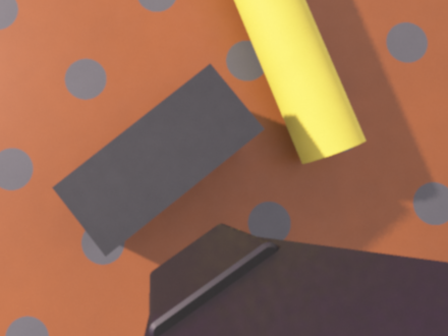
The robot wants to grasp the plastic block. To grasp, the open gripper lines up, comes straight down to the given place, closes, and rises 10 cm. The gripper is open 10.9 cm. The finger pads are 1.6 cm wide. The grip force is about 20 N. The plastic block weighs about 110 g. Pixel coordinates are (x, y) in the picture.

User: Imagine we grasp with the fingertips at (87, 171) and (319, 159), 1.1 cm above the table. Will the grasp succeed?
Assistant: No.
